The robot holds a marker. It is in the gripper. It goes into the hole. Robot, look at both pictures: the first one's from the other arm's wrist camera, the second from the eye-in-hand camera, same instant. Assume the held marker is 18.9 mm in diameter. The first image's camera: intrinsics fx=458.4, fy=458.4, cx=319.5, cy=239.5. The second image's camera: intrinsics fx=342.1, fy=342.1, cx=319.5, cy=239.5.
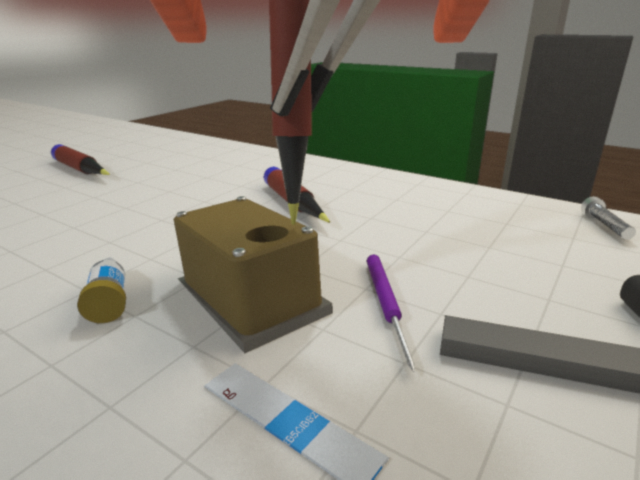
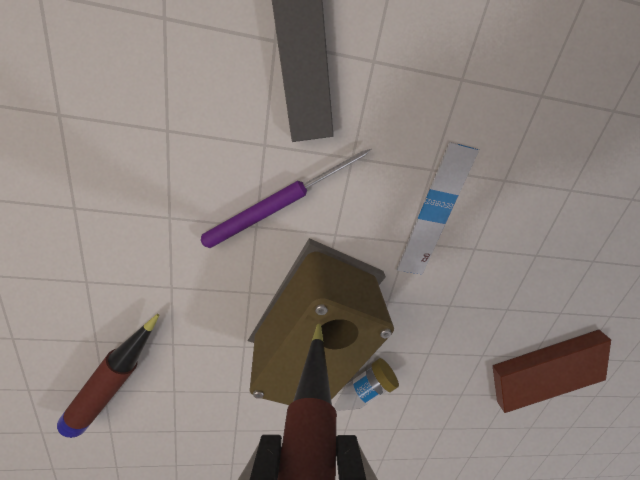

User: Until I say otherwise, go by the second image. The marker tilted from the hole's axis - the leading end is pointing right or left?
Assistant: Right
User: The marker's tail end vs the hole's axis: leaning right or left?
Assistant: Left
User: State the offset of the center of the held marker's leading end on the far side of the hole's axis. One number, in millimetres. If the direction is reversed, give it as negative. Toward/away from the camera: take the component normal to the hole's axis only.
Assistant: -11.6
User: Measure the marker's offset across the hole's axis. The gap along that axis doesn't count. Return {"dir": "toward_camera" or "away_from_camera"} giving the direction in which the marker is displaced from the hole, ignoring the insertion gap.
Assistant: {"dir": "toward_camera"}
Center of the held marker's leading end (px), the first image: (293, 224)
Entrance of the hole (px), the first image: (267, 233)
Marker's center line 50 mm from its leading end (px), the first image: (291, 124)
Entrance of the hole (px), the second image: (337, 334)
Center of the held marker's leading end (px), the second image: (318, 325)
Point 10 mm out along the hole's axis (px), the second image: (339, 350)
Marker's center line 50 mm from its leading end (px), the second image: (310, 426)
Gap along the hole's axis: 2.5 mm
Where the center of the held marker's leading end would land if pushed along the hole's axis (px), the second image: (318, 321)
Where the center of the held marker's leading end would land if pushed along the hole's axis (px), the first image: (294, 228)
